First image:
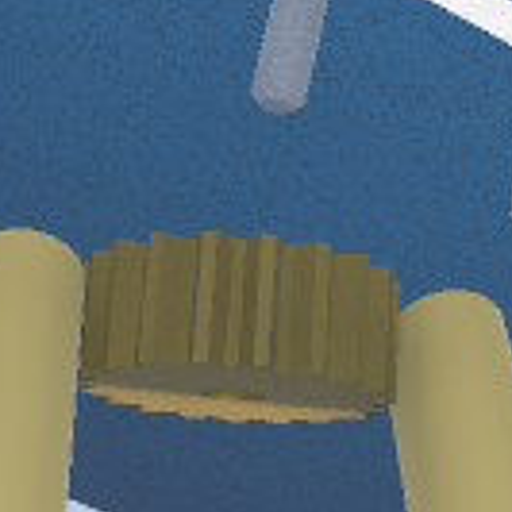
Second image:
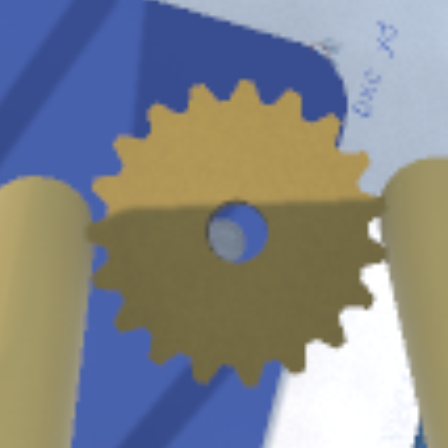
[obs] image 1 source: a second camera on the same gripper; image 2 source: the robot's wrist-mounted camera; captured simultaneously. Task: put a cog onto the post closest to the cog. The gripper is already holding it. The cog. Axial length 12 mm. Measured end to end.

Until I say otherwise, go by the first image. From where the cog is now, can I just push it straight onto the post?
Not yet. Tilt the cog's tail end 9° left, pivoting on its leading end. Shift the cog 1 mm left and 1 mm to the near side. Then slide it straight on.
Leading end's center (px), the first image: (241, 279)
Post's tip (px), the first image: (275, 106)
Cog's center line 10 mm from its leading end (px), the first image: (234, 374)
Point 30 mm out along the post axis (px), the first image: (211, 370)
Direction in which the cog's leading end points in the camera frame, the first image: [0.07, -0.91, 0.42]
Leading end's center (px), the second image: (238, 233)
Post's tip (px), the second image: (223, 242)
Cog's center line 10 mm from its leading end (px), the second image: (236, 231)
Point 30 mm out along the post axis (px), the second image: (259, 235)
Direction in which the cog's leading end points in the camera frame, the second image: [0.03, 0.17, 0.99]
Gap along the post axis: 20 mm
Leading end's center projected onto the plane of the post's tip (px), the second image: (217, 238)
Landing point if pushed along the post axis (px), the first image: (281, 110)
